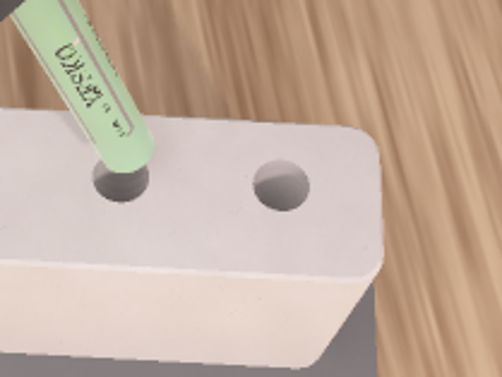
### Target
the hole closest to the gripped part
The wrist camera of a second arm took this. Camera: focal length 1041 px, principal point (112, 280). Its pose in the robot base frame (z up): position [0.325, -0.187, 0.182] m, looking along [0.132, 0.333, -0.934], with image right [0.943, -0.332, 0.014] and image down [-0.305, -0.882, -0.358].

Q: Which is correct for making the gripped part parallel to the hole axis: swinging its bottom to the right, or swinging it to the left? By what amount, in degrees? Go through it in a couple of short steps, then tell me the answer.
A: Bottom at (128, 149)
20 mm back along its center line: (75, 60)
If it were straight, that would be at (132, 70)
The difference has a component of 58.4 px to the left
At about 8.27 px/mm, that's 58.4 / 8.27 = 7.1 mm
Its rear end leans asin(7.1 / 20) = 21° that way, so its bottom points to the right
So: left, 21°

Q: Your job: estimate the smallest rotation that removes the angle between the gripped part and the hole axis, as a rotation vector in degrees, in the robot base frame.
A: [13, 17, 0]

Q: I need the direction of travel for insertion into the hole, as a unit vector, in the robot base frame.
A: [0.00, 0.00, -1.00]

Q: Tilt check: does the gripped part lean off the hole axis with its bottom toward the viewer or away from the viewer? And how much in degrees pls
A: toward, 6°

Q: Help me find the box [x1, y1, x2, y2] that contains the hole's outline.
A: [92, 151, 149, 202]

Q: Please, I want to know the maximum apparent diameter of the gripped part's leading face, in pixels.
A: 55 px

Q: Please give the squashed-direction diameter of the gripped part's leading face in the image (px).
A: 43 px

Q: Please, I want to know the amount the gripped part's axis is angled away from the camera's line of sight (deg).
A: 39°

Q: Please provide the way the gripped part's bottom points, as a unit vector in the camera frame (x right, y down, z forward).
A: [0.33, 0.44, 0.83]

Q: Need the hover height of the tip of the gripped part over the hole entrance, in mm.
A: 6.6 mm

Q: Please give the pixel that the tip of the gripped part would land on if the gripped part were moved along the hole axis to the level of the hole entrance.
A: (126, 171)
